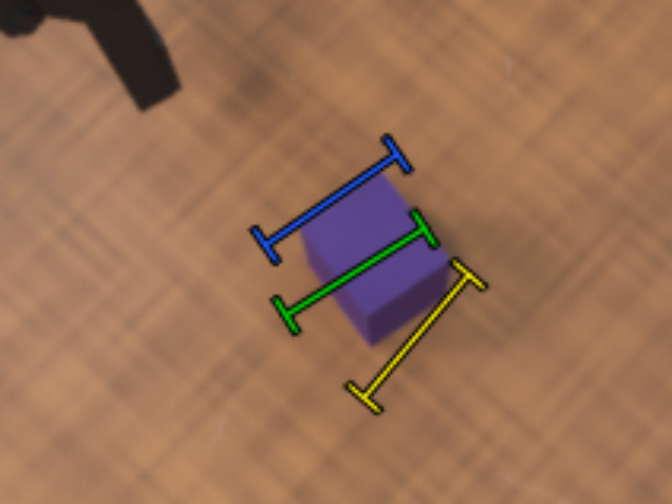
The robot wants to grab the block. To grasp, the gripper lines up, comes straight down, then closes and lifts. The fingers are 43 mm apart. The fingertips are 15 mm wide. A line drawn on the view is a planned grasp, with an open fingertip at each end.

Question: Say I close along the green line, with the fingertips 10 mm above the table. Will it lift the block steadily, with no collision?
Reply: Yes
